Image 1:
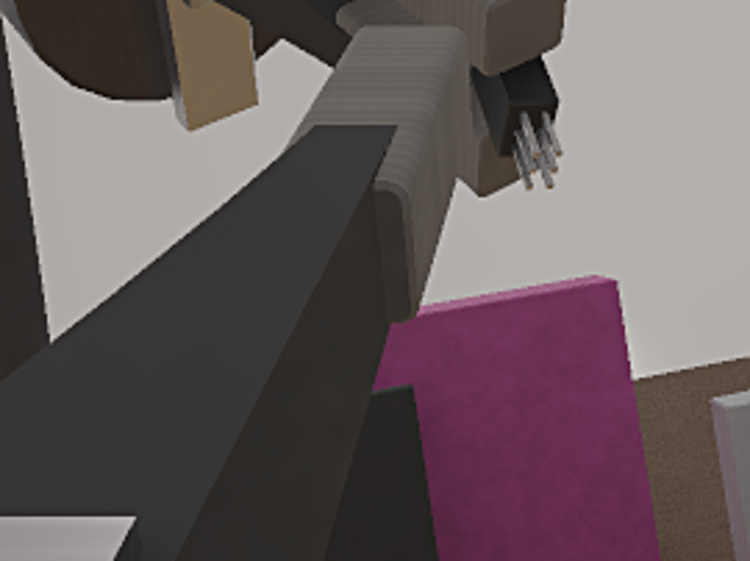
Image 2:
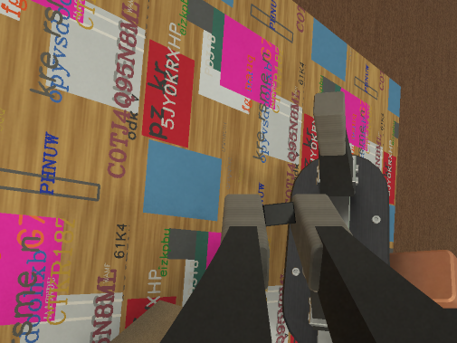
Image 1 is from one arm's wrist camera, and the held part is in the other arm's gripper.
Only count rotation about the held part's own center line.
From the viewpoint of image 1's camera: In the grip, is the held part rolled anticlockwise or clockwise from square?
Clockwise
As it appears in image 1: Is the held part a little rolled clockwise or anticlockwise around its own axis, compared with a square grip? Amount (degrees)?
Clockwise, 6°
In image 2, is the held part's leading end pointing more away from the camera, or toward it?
Away
